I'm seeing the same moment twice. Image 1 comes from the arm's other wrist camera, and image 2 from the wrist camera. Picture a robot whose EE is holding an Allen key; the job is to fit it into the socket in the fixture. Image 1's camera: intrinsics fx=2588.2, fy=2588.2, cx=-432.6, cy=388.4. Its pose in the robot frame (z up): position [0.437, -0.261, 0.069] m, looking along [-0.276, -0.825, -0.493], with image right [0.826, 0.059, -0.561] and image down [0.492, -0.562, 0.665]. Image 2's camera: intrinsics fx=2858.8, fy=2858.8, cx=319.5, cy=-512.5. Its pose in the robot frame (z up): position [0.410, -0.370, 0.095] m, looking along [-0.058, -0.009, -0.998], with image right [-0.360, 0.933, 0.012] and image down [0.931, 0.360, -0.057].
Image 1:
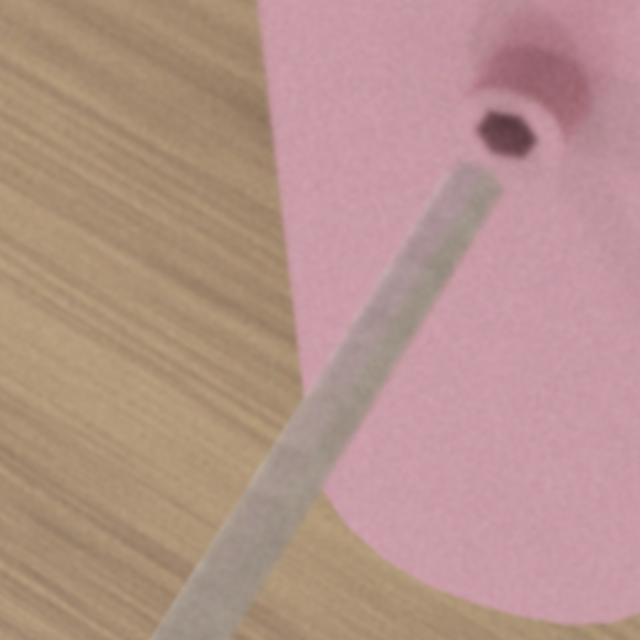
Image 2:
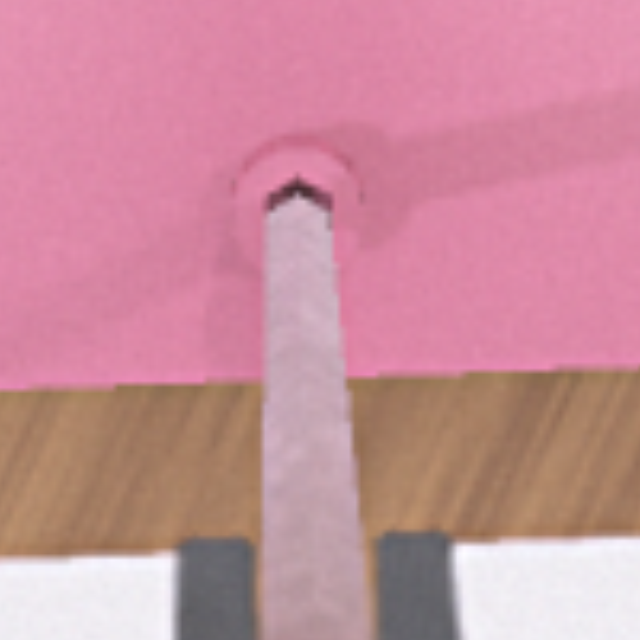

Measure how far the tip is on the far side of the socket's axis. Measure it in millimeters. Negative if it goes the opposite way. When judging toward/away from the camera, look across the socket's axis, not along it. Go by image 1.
0

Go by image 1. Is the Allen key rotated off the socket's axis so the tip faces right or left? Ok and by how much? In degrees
0 degrees

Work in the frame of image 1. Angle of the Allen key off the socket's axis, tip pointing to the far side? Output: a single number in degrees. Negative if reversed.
0
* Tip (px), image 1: [476, 181]
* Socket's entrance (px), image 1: [506, 135]
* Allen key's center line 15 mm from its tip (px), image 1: [353, 377]
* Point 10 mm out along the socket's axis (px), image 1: [429, 260]
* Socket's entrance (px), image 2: [298, 215]
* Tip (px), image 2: [298, 231]
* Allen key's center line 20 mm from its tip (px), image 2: [303, 344]
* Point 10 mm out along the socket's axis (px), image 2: [299, 264]
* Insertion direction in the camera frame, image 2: [-0.01, 0.06, 1.00]
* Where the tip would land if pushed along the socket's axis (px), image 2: [298, 213]
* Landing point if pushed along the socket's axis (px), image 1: [504, 134]
